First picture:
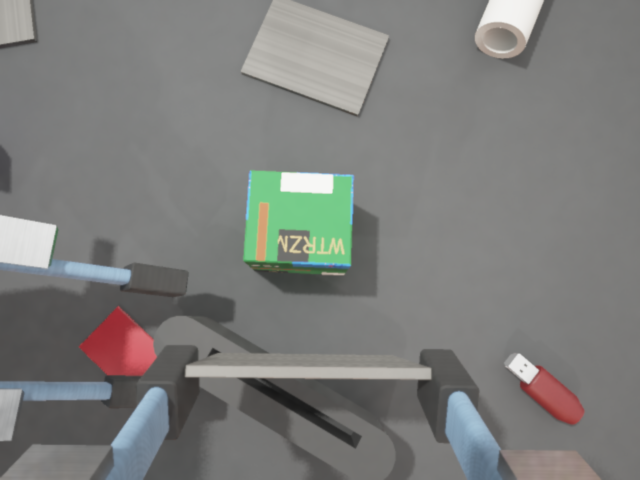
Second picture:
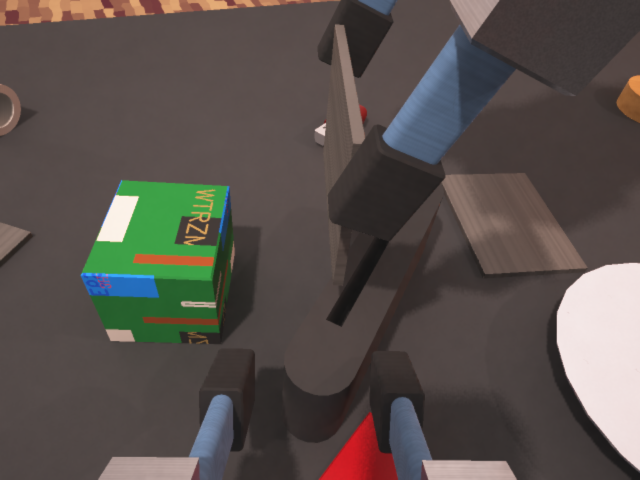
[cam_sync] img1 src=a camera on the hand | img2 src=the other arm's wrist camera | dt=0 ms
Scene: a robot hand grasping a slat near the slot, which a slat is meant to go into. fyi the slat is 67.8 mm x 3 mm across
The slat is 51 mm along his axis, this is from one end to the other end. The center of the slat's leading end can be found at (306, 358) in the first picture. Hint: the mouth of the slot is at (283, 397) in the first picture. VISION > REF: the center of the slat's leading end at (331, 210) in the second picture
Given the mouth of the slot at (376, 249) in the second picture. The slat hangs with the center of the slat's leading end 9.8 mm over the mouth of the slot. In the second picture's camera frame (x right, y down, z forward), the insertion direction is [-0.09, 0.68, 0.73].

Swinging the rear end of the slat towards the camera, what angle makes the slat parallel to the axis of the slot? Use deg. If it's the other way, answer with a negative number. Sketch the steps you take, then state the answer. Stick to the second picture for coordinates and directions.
If it were straight, the slat would be seen about 47° from end-on
It's seen about 49° from end-on
Its rear end leans 49 - 47 = 2° away from the camera, so its leading end points towards the camera
Answer: 2
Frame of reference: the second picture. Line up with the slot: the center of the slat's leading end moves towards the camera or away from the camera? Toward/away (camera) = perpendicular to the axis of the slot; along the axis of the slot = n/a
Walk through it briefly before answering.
Leading end at (331, 210), slot at (376, 249)
Gap along the axis ≈ 9.8 mm
Pushed straight in, it lands at (328, 229)
Its miss has a component of 10.8 px away from the camera
Scale that way ≈ 2.01 px/mm
Offset = 10.8 / 2.01 = 5.4 mm
Answer: towards
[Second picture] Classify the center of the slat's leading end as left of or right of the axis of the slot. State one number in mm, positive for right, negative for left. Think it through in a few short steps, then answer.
Leading end at (331, 210), slot at (376, 249)
Gap along the axis ≈ 9.8 mm
Pushed straight in, it lands at (328, 229)
Its miss has a component of 50.0 px left
Scale that way ≈ 2.78 px/mm
Offset = 50.0 / 2.78 = 18.0 mm
Answer: -18.0
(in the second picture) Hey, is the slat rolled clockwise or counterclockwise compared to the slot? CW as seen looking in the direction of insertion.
counterclockwise
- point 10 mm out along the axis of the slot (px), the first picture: (281, 401)
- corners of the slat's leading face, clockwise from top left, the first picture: (218, 352), (392, 355), (392, 363), (218, 361)
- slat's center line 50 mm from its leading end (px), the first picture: (310, 372)
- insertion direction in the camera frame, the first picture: [-0.02, 0.17, 0.98]
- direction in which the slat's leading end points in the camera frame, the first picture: [-0.06, 0.18, 0.98]
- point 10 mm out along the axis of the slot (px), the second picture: (380, 230)
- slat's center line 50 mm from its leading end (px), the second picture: (347, 74)
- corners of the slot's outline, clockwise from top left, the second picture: (402, 191), (414, 195), (341, 327), (325, 319)
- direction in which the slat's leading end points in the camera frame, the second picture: [-0.08, 0.71, 0.70]
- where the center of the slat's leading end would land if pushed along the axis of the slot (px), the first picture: (306, 356)
